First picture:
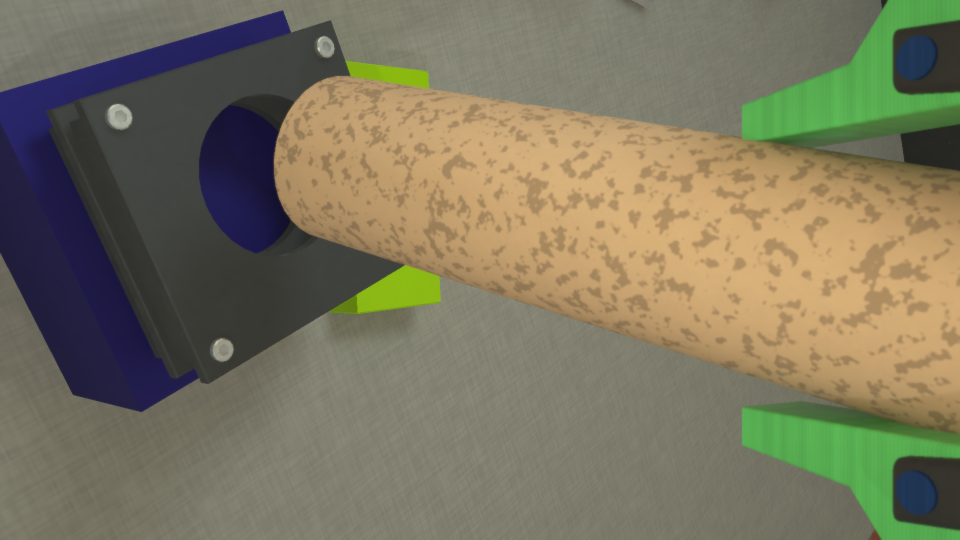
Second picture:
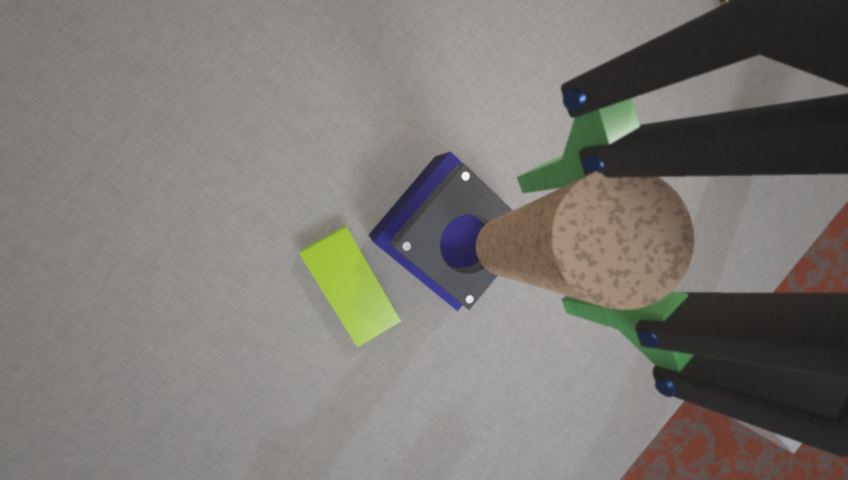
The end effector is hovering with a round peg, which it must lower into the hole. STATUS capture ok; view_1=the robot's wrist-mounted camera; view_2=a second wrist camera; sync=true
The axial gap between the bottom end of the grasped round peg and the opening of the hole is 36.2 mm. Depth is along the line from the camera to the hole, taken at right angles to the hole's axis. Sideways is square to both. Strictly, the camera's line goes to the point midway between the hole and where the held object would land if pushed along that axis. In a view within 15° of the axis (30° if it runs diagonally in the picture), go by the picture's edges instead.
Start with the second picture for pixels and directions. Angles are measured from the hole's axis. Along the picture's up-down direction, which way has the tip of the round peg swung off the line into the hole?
Downward
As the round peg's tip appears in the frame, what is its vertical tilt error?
Tip tilted down
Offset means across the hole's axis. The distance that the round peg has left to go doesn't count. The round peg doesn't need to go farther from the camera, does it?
No, it doesn't.
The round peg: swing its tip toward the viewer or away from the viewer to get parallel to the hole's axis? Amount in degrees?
Toward, 15 degrees
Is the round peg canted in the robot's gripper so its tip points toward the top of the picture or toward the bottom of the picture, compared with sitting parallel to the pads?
Down
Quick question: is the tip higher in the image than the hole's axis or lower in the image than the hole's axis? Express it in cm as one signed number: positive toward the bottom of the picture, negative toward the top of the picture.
-0.6
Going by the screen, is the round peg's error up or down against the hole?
The error is up on the screen.
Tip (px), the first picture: (339, 158)
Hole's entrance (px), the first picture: (274, 175)
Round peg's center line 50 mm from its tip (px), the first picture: (553, 209)
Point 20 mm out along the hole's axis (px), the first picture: (325, 168)
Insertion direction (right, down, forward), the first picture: [-0.72, 0.00, 0.70]
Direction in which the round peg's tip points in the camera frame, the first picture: [-0.78, -0.24, 0.58]
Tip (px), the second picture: (505, 246)
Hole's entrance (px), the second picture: (469, 244)
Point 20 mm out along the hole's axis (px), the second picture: (480, 249)
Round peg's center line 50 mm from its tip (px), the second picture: (532, 244)
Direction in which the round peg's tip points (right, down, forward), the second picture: [-0.01, 0.03, 1.00]
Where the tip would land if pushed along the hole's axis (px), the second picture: (480, 237)
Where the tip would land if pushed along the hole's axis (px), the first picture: (241, 173)
